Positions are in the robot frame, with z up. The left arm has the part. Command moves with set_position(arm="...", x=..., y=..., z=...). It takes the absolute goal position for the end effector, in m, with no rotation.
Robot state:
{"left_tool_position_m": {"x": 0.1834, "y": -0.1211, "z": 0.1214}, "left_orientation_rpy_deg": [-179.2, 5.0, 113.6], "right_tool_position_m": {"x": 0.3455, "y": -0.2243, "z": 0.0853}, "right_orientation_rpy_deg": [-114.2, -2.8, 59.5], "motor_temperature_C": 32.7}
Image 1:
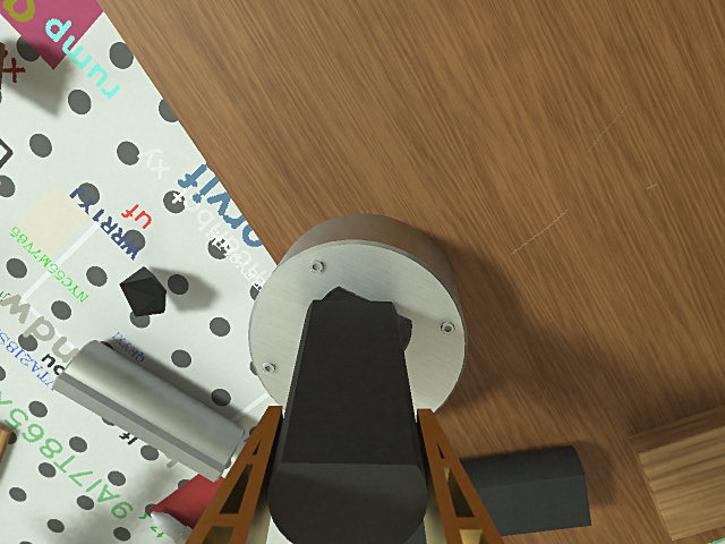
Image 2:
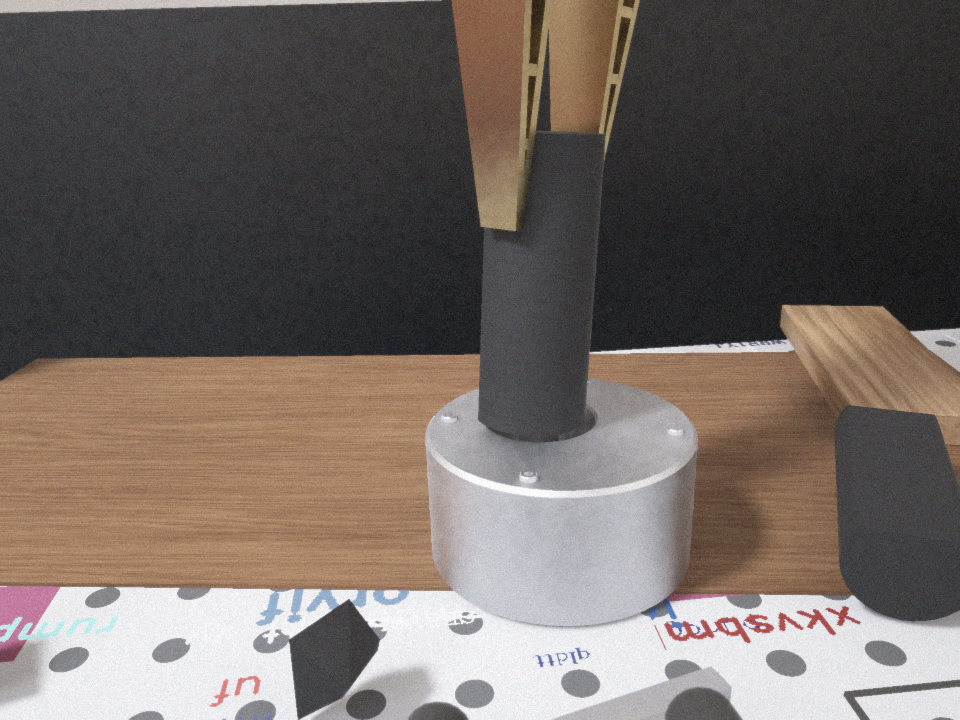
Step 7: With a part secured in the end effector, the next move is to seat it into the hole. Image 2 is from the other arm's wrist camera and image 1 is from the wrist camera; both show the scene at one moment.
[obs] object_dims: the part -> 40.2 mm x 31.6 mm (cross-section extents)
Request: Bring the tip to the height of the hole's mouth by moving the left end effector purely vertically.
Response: set_position(arm="left", x=0.1834, y=-0.1211, z=0.1195)
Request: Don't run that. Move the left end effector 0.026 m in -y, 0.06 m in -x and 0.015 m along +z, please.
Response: set_position(arm="left", x=0.1234, y=-0.1471, z=0.1364)
